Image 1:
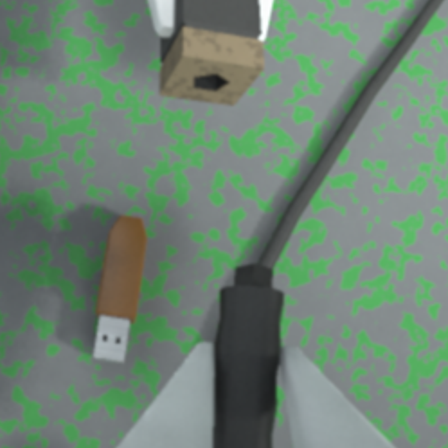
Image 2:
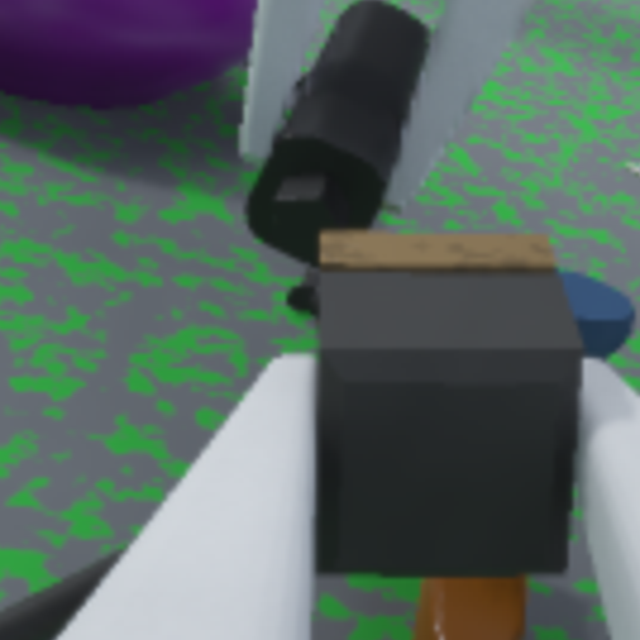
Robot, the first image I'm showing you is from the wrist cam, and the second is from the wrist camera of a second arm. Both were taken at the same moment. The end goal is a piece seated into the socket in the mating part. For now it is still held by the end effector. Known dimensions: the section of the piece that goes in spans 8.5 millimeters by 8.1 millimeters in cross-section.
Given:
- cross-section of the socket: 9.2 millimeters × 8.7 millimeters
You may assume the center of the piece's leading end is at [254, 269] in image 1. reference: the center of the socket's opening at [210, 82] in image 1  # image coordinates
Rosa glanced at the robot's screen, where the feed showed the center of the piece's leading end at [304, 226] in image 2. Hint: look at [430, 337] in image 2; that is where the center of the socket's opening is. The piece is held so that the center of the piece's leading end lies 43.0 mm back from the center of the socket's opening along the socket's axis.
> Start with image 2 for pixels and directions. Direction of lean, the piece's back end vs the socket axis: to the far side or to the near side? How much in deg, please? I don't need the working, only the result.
near side, 4°

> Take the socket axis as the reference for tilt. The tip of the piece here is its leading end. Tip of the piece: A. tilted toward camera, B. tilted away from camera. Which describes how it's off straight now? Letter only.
B

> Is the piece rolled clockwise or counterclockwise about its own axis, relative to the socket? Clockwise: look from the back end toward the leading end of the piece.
counterclockwise

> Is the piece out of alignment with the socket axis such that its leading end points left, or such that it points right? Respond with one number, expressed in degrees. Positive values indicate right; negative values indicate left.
-9

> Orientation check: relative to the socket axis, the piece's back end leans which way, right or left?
right

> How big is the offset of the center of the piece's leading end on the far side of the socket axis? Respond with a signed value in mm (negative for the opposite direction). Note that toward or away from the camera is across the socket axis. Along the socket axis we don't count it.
+4.9

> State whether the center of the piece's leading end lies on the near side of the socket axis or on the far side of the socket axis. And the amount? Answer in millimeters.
far side, 4.9 mm
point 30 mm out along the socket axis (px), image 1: [212, 203]
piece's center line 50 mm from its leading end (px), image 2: [365, 75]
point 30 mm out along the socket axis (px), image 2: [415, 222]
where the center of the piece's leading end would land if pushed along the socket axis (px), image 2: [295, 391]
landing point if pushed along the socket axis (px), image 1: [247, 99]
